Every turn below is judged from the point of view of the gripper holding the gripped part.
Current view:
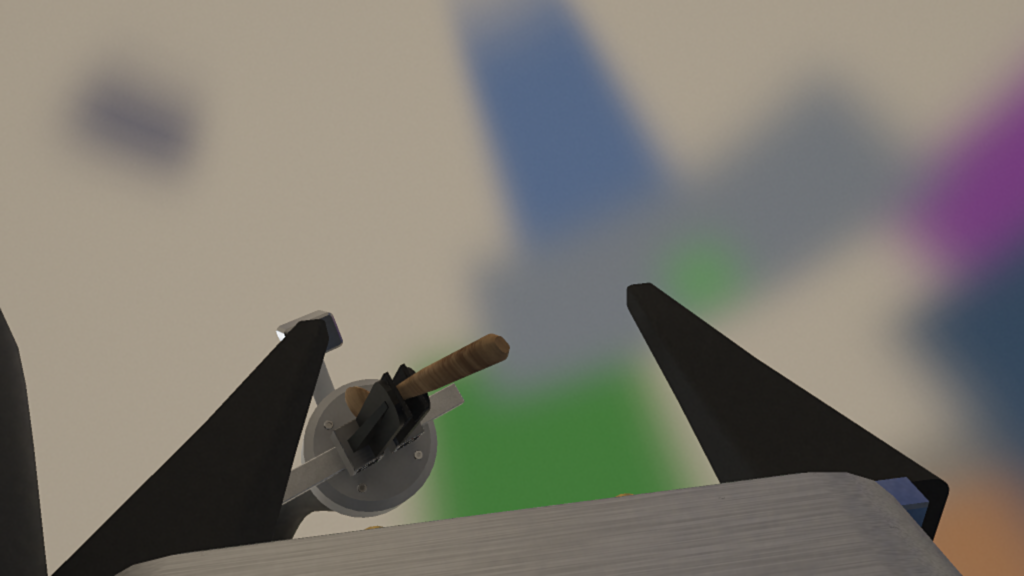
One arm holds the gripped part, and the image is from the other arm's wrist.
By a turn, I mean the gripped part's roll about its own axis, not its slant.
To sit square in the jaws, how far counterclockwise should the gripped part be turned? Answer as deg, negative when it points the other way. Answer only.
17
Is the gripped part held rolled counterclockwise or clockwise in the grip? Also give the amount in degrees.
clockwise, 17 degrees
